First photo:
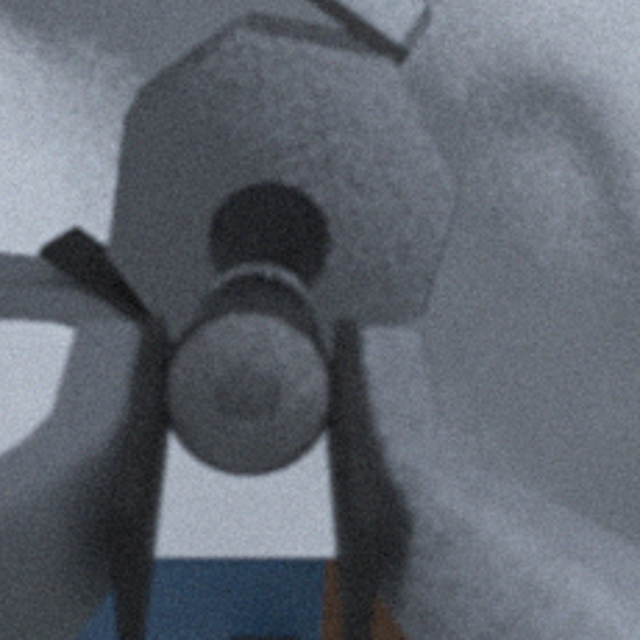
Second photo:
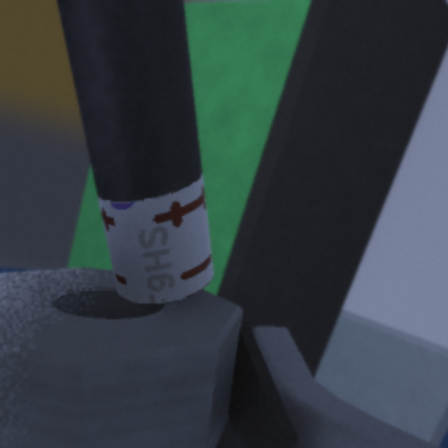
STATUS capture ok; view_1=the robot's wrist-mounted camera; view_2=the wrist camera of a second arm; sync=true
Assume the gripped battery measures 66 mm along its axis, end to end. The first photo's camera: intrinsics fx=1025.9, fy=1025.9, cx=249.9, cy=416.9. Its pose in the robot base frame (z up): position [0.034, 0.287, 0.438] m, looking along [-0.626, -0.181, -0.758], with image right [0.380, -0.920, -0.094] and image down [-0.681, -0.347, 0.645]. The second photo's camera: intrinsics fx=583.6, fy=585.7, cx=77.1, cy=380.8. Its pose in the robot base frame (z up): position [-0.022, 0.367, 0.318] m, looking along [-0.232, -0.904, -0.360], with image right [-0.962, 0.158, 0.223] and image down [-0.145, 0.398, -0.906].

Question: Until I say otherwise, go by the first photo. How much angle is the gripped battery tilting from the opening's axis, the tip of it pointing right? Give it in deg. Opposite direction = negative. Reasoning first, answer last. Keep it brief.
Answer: Tip at (257, 319)
50 mm back along its center line: (250, 369)
If it were straight, that would be at (254, 484)
The difference has a component of 4.2 px left
At about 8.31 px/mm, that's 4.2 / 8.31 = 0.5 mm
Its back end leans asin(0.5 / 50) = 1° that way, so its tip points right
Final answer: 1
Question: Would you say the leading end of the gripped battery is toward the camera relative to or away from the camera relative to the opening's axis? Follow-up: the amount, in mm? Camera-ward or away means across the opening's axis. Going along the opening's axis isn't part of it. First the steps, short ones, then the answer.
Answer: The first photo: tip at (257, 319), opening at (268, 243)
The second photo: tip at (164, 282), opening at (106, 301)
Let g be the gap along the axis, d the offset away from the first photo's camera, and s the offset to the right in the first photo
s ≈ -1.8 mm
In the first photo it looks 12.2 mm out along the axis: 0.34 g + 0.94 d + 0.01 s = 12.2
In the second photo it looks 4.0 mm out along the axis: 0.96 g + 0.16 d + 0.22 s = 4.0
Solving: g = 2.6 mm, d = 12.1 mm
Final answer: 12.1 mm away
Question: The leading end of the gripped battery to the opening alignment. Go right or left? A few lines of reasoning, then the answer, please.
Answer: Tip at (257, 319), opening at (268, 243)
Gap along the axis ≈ 2.6 mm
Pushed straight in, it lands at (257, 312)
Its miss has a component of 10.6 px left
Scale that way ≈ 6.07 px/mm
Offset = 10.6 / 6.07 = 1.7 mm
Final answer: right
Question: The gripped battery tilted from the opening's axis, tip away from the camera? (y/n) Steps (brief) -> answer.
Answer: Tip at (257, 319)
50 mm back along its center line: (250, 369)
If it were straight, that would be at (254, 484)
The difference has a component of 105.7 px toward the camera
At about 7.2 px/mm, that's 105.7 / 7.2 = 14.7 mm
Its back end leans asin(14.7 / 50) = 17° that way, so its tip points away from the camera
Final answer: yes
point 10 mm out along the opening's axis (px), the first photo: (269, 266)
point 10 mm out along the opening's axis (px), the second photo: (109, 246)
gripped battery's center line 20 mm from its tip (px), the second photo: (147, 176)
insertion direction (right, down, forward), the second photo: [-0.02, 0.92, 0.40]
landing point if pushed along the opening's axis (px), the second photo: (163, 295)
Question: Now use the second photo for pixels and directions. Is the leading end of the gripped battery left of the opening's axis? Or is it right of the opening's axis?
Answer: right
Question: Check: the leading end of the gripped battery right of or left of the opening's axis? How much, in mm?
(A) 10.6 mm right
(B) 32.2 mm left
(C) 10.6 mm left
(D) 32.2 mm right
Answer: A
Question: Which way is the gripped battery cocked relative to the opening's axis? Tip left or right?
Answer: right
